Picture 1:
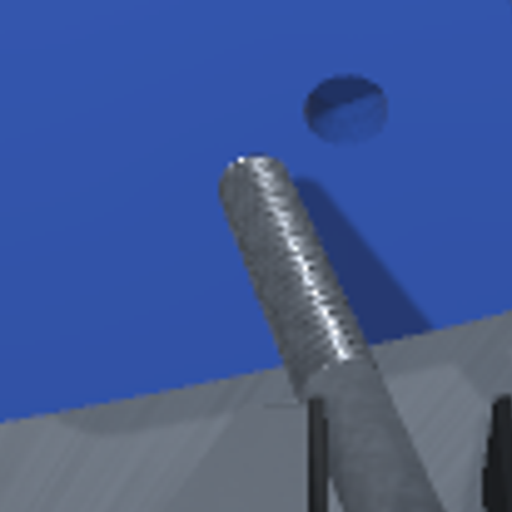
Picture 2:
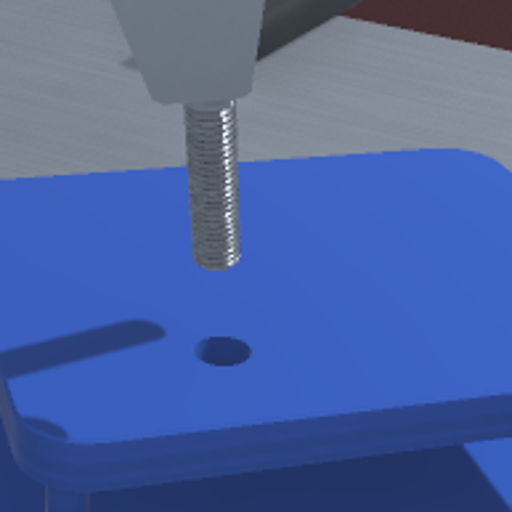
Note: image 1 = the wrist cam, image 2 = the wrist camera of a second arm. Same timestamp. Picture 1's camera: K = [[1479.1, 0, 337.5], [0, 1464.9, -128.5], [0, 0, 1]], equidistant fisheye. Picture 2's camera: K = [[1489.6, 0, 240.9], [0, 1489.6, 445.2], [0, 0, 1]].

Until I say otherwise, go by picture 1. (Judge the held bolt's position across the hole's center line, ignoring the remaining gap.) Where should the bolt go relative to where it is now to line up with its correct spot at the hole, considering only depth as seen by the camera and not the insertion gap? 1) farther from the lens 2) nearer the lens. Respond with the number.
2
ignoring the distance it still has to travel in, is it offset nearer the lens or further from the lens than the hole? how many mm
further from the lens, 1 mm
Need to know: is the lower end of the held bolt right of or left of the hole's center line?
left
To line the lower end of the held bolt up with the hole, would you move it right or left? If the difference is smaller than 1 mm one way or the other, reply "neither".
right
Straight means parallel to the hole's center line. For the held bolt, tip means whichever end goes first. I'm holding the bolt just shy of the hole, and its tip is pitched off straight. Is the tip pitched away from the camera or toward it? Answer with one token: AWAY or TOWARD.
TOWARD
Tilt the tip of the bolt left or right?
Right
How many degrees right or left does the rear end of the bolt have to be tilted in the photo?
15° left.
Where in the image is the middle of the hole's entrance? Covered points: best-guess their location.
[346, 110]
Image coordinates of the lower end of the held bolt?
[252, 182]
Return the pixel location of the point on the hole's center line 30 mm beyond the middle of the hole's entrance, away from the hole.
[364, 347]
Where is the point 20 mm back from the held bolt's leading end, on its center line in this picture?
[326, 356]
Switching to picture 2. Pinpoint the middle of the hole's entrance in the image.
[222, 351]
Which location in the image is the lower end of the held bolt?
[216, 256]
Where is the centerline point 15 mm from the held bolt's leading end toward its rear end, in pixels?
[212, 157]
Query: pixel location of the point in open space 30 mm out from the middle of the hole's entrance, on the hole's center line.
[234, 114]
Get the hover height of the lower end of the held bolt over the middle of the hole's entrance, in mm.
9
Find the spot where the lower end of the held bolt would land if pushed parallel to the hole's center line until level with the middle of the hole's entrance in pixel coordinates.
[213, 319]
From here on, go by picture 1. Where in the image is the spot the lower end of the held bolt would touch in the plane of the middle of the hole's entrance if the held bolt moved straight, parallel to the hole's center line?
[253, 122]
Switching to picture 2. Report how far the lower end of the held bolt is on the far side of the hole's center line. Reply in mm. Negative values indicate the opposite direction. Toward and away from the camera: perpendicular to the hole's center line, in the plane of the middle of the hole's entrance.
8
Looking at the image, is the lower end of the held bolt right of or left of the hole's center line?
left
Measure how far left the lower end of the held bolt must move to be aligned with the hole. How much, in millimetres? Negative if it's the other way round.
-1
